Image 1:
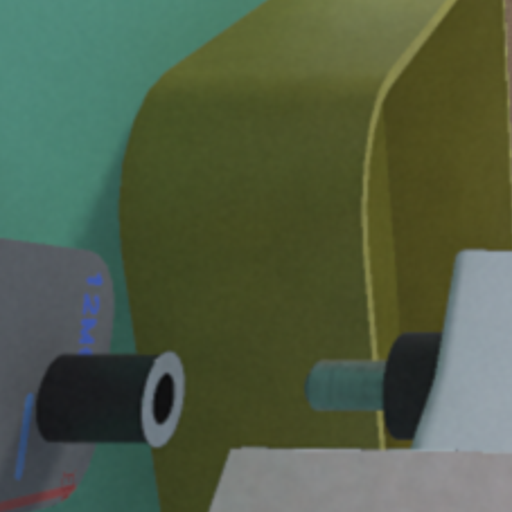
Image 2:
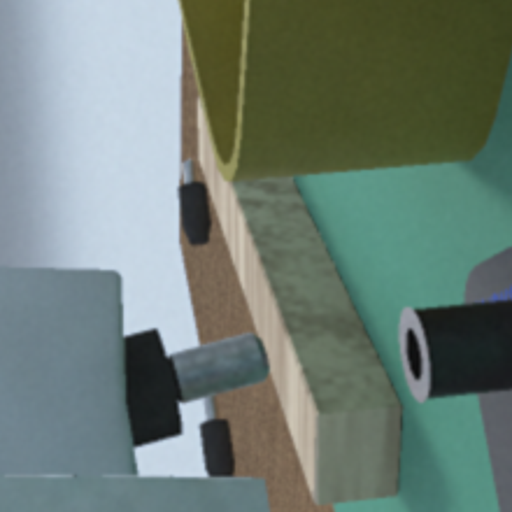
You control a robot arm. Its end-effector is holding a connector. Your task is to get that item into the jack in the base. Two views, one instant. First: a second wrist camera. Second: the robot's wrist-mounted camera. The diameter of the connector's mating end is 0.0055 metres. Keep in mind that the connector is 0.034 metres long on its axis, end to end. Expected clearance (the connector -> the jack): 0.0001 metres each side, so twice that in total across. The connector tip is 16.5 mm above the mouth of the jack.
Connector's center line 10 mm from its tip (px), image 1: (394, 385)
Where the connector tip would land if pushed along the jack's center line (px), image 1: (171, 384)
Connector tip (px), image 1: (312, 385)
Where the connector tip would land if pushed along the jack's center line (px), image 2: (407, 340)
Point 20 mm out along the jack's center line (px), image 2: (236, 372)
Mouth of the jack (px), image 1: (163, 398)
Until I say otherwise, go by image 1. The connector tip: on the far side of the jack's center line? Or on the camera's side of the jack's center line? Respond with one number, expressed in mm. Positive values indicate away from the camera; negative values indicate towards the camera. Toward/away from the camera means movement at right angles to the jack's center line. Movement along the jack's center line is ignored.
+1.6
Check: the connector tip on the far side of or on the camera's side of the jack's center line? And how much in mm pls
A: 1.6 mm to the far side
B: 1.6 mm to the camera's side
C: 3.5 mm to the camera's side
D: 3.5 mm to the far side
A
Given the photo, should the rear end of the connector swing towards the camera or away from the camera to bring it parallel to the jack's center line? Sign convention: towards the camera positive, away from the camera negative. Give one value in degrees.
-9
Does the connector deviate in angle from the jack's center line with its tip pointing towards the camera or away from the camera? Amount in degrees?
Away, 9°
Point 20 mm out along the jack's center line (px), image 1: (337, 400)
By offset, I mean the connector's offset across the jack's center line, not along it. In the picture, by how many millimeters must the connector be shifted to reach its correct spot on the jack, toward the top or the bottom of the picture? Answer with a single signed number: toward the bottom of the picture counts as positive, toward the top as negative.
+1.6 mm
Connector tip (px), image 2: (264, 355)
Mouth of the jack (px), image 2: (414, 354)
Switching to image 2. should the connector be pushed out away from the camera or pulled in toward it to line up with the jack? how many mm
pulled in toward the camera, 1.7 mm
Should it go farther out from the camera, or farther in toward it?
Farther in toward the camera, 1.7 mm.
